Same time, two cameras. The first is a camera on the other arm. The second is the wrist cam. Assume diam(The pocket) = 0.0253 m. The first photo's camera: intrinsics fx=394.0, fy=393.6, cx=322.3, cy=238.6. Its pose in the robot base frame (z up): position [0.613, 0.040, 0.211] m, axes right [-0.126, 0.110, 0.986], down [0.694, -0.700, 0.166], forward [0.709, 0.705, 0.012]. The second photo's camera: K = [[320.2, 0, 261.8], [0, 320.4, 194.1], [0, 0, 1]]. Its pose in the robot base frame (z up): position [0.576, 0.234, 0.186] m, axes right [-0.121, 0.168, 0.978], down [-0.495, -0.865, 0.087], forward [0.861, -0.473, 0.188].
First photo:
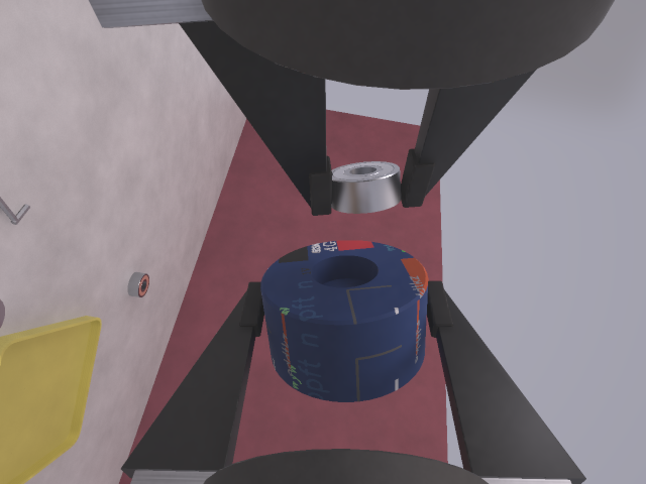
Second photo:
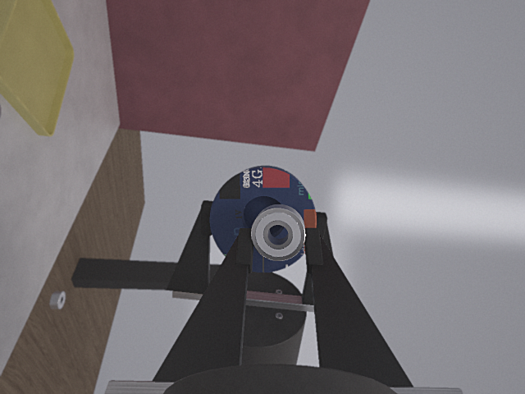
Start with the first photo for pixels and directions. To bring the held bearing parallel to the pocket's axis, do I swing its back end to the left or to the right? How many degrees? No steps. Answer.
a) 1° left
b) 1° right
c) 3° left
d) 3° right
d
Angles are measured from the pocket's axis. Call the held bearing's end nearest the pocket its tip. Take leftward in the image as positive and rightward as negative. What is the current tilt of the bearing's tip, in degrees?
-3°
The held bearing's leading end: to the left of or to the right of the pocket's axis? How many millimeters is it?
9 mm right
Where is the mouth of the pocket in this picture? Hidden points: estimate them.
(344, 270)
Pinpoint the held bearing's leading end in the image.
(365, 200)
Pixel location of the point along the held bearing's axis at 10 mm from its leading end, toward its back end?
(363, 172)
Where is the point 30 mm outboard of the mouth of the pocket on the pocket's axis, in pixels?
(340, 193)
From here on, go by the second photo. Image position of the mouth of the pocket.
(263, 218)
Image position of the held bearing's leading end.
(279, 229)
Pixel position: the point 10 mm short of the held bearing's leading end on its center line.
(278, 234)
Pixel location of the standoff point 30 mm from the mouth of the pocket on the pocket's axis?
(261, 230)
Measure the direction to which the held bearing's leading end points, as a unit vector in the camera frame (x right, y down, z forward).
[0.11, -0.13, 0.99]
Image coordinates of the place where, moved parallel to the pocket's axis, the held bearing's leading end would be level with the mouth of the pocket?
(279, 218)
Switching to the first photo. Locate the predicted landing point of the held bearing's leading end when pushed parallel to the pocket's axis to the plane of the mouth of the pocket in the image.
(367, 268)
